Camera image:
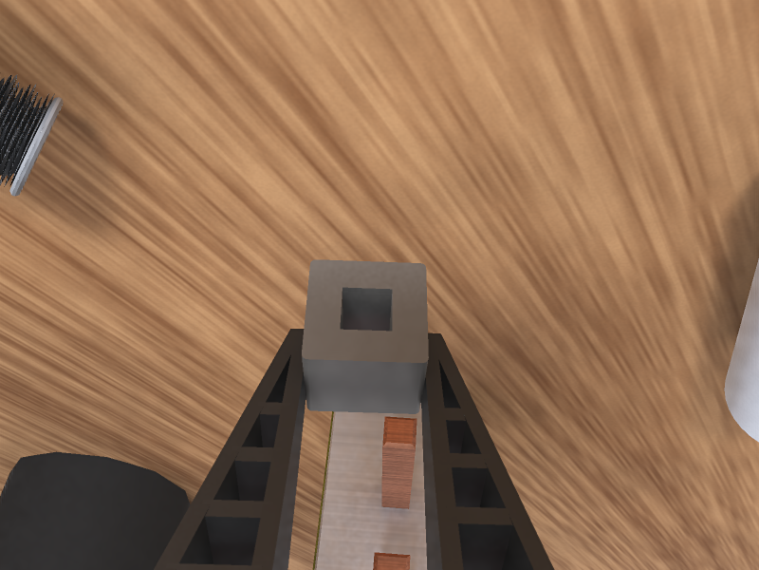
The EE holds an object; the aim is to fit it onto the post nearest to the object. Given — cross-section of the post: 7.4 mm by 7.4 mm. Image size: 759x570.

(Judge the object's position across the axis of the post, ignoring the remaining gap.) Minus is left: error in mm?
-7.2 mm
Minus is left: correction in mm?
7.2 mm
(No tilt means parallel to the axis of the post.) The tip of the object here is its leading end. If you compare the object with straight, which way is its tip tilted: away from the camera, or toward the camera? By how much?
Toward the camera, 2 degrees
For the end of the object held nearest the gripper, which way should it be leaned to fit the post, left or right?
left
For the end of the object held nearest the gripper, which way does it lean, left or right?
right
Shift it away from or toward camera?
Away
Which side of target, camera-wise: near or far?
Near.
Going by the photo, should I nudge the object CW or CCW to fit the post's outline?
Nudge it 3° CW.
